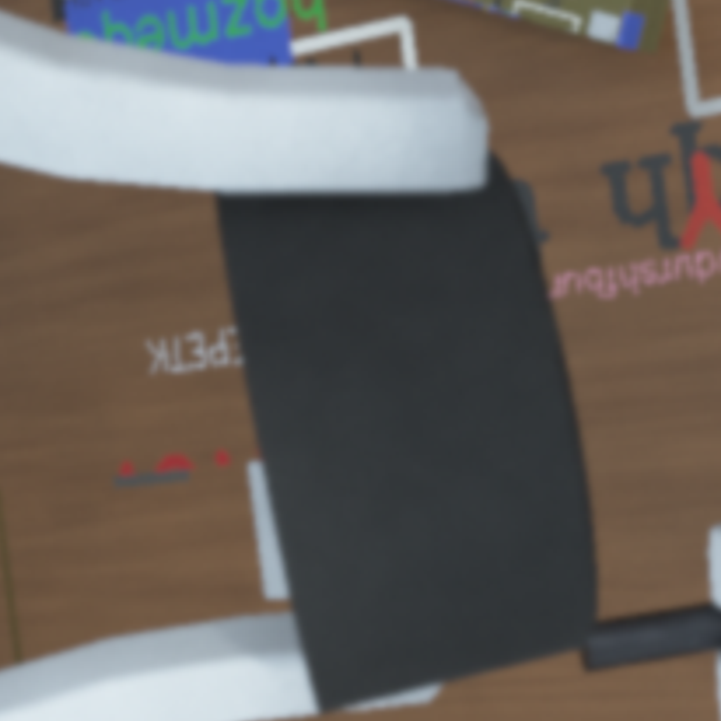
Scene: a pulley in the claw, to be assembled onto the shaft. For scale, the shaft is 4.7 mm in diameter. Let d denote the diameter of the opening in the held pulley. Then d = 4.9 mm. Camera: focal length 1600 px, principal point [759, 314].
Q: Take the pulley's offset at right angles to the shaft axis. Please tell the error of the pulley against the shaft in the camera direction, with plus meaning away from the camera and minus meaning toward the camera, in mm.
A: -15.0 mm
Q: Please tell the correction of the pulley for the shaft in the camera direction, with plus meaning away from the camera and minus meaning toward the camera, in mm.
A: +15.0 mm
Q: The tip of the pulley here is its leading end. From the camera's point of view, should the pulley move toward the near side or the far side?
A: Toward the far side.
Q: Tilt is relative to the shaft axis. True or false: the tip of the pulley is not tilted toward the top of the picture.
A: False
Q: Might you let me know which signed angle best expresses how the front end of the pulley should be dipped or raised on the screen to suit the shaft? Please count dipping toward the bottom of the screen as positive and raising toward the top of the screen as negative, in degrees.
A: +5°
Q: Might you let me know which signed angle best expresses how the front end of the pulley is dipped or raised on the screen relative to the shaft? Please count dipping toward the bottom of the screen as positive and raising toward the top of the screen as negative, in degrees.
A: -5°
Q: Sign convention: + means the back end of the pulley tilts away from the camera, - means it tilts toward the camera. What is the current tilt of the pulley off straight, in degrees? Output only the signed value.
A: +4
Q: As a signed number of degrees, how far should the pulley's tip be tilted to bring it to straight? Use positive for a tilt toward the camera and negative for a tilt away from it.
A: -4°
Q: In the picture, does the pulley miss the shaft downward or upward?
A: It misses upward in the picture.
